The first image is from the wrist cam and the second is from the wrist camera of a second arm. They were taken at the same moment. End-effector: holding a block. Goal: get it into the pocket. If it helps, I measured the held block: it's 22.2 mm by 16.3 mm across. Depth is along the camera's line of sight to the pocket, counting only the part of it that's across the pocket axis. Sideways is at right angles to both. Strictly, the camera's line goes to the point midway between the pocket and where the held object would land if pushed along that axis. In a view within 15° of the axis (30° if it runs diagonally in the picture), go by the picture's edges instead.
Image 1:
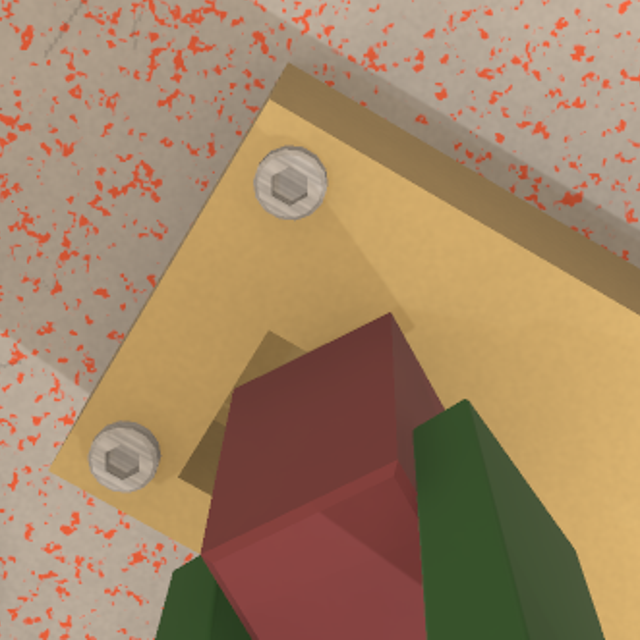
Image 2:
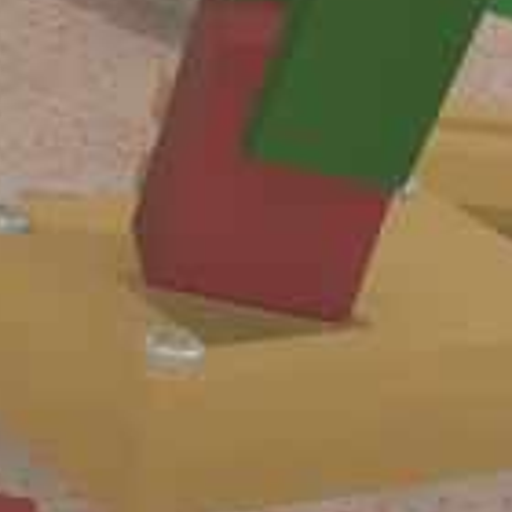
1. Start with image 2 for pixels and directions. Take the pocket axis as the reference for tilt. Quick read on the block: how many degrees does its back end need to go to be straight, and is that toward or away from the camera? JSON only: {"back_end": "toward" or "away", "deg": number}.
{"back_end": "toward", "deg": 2}

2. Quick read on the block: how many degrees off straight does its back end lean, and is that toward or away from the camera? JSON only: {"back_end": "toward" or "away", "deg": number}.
{"back_end": "away", "deg": 2}

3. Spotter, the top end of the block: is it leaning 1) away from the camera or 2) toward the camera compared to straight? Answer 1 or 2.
1

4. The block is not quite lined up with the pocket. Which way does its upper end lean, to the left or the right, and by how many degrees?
To the right, 2°

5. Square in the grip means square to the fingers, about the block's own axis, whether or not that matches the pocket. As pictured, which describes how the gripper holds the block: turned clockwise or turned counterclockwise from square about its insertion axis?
It's held turned clockwise from square.

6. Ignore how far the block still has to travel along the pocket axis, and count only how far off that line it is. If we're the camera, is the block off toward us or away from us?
away from us

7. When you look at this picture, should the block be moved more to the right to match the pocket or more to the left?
right

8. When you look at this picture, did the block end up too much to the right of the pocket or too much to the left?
left

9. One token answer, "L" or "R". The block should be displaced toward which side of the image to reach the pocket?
R

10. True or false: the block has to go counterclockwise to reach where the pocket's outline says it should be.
True.
